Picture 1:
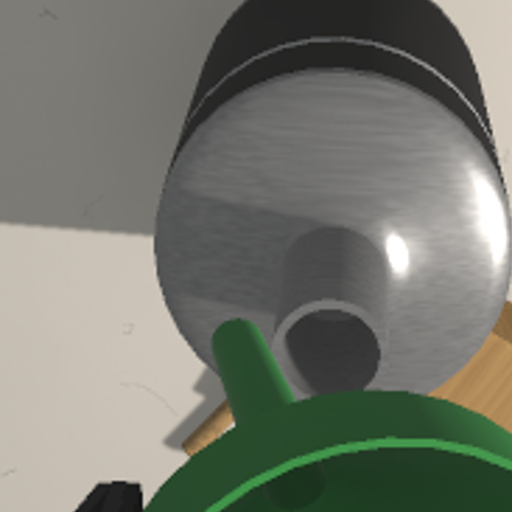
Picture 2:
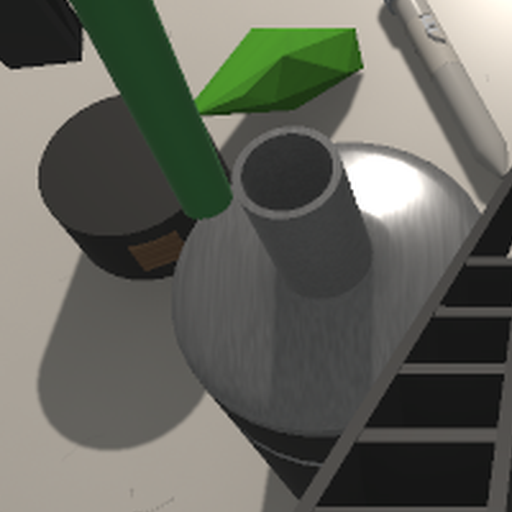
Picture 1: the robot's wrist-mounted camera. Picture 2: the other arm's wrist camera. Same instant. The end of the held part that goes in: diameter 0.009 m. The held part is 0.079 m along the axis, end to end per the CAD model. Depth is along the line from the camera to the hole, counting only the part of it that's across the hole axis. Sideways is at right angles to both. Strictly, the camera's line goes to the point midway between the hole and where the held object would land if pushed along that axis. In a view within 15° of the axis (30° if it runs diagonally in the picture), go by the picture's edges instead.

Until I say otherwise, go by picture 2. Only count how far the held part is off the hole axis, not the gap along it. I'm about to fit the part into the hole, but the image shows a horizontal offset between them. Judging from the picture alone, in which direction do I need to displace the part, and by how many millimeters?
Right, 12.3 mm.

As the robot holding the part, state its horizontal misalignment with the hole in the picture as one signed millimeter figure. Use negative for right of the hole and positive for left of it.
+12.3 mm

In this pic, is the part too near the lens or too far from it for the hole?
Too near

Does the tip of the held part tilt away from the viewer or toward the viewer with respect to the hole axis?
toward
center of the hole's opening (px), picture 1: (330,355)
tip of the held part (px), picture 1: (237,343)
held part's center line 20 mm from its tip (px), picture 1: (262,404)
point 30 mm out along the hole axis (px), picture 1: (326,454)
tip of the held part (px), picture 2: (207,201)
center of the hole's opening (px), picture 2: (287,171)
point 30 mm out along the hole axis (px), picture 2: (236,59)
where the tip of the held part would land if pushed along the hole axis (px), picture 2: (234,246)
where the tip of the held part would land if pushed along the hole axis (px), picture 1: (243,301)
